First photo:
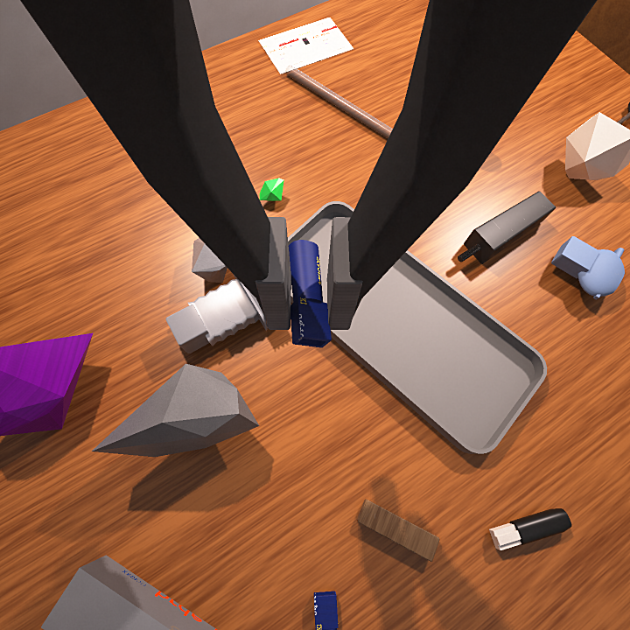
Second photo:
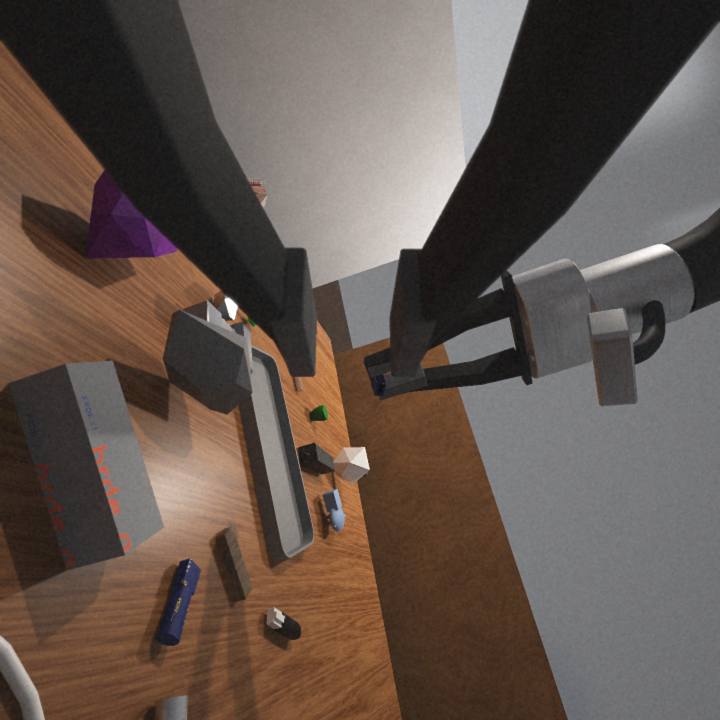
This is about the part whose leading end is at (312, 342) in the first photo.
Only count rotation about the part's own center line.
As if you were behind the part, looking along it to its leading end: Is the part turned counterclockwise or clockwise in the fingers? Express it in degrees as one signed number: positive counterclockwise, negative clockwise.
27
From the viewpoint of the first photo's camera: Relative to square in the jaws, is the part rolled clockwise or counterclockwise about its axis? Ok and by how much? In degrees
clockwise, 27 degrees
